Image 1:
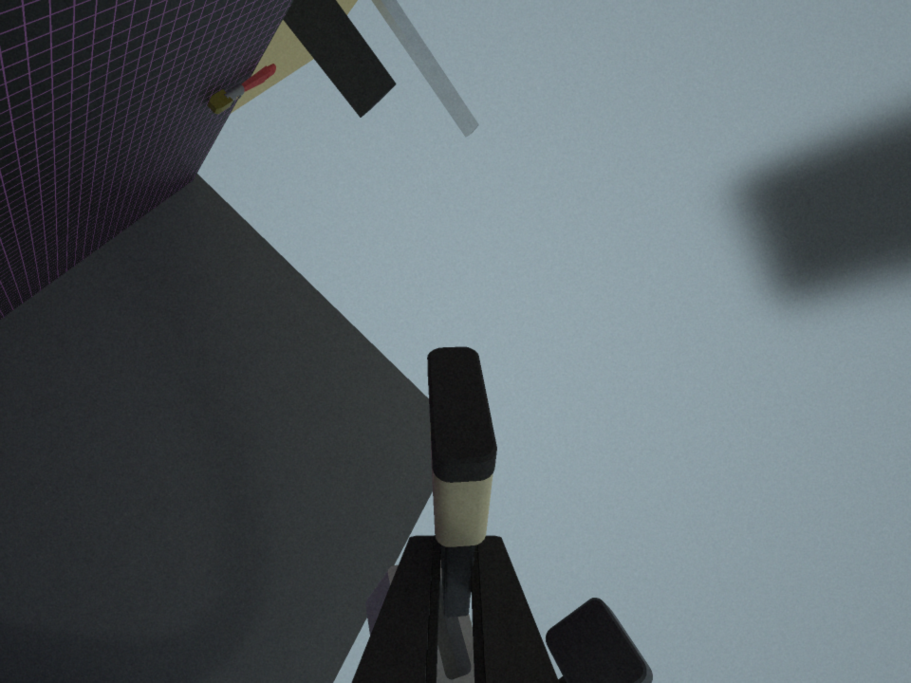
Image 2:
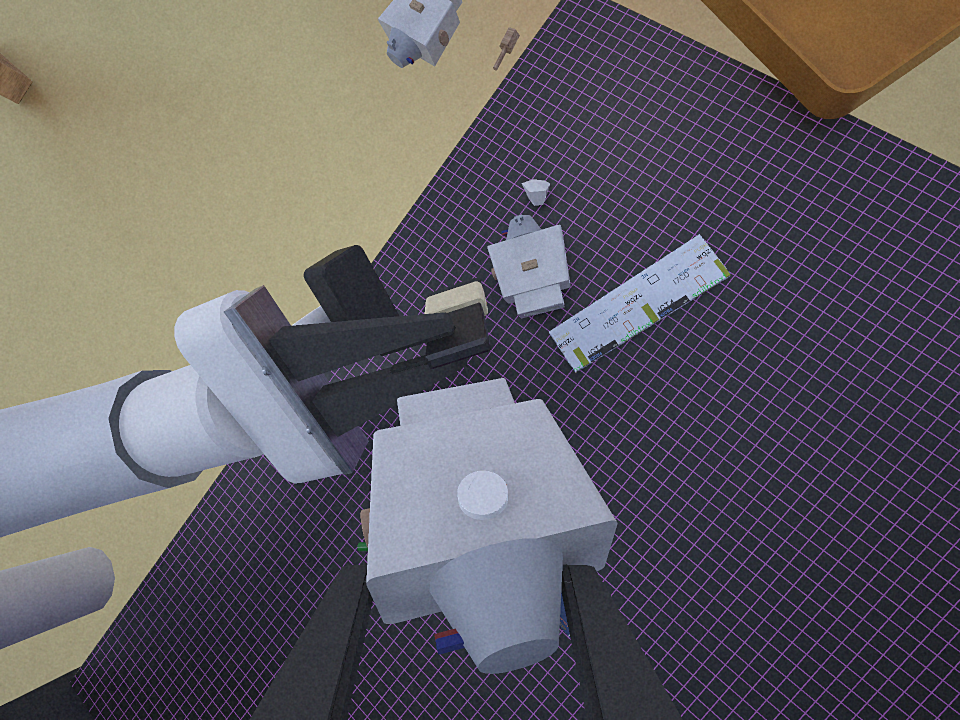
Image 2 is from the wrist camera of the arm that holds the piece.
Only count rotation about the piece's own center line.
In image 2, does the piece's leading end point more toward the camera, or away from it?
away
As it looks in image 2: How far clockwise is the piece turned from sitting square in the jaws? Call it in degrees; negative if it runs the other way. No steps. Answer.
-3
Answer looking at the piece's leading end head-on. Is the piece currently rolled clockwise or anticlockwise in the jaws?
clockwise
